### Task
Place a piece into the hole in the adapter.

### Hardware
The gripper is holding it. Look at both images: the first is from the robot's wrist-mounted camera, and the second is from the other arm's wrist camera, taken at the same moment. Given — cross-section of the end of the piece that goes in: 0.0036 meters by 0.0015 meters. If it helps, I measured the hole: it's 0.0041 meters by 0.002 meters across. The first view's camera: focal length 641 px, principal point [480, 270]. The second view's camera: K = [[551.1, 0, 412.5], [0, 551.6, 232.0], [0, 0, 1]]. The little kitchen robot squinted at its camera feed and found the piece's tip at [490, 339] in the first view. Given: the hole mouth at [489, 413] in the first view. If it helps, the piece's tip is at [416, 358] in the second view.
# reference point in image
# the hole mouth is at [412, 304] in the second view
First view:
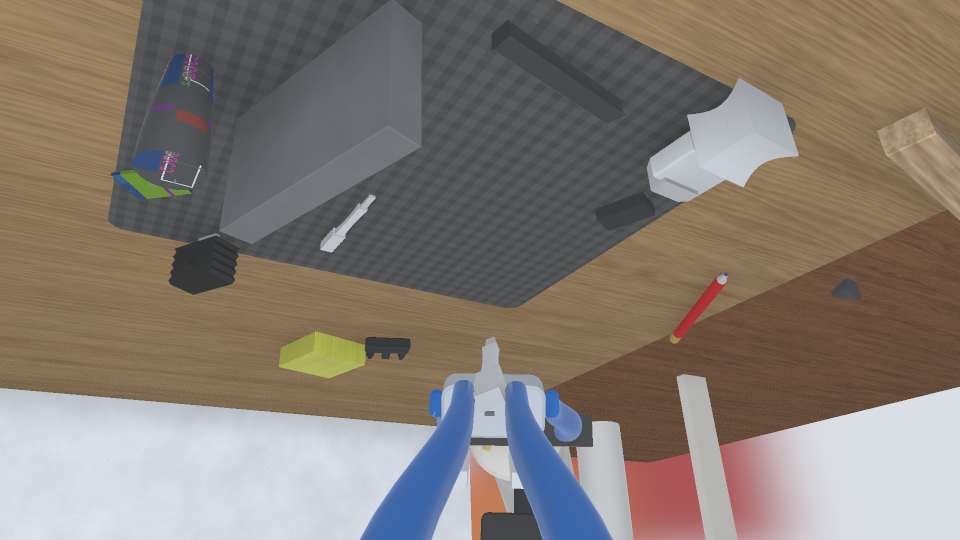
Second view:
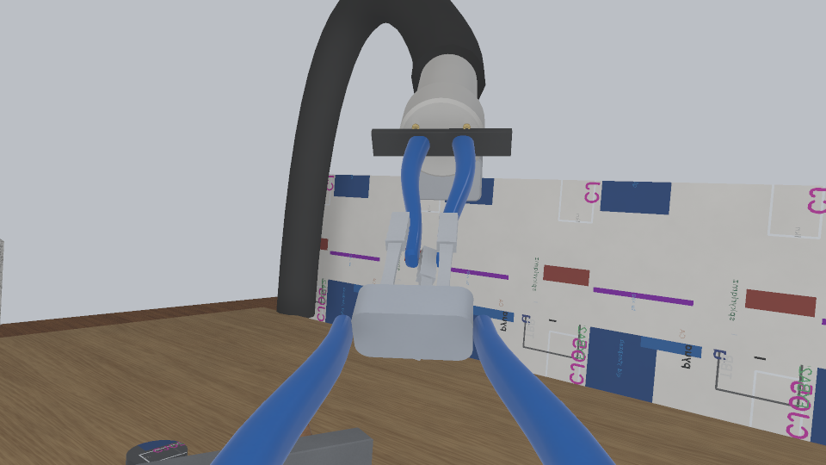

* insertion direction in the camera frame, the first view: [0.02, -0.14, 0.99]
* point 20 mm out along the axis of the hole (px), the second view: [417, 269]
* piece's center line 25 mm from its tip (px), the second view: [421, 314]
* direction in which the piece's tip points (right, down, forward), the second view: [-0.09, 0.58, -0.81]
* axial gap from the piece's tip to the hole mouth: 0.8 mm
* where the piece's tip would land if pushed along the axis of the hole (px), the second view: [416, 359]
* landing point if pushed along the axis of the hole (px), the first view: [490, 339]
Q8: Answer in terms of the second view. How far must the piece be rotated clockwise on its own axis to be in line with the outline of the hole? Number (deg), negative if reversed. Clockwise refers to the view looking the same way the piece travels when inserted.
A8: 23
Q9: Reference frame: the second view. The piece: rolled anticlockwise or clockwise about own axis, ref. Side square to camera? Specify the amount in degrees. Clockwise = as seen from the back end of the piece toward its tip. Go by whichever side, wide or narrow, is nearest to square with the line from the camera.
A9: Can't tell exactly from this view: somewhere between 11° anticlockwise and 45° anticlockwise. I'd look again from closer, or from another side.
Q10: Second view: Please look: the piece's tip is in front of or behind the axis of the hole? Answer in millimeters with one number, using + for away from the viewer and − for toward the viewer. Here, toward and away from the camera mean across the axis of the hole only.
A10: 30.0
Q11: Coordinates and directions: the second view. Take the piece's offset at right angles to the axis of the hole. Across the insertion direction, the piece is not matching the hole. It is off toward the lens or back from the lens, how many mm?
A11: Back from the lens, 30.0 mm.
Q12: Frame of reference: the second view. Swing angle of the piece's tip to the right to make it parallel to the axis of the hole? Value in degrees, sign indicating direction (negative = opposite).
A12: 0
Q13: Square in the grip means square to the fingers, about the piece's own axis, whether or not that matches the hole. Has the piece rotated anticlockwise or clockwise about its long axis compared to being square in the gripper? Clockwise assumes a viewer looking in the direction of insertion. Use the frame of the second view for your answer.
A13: anticlockwise
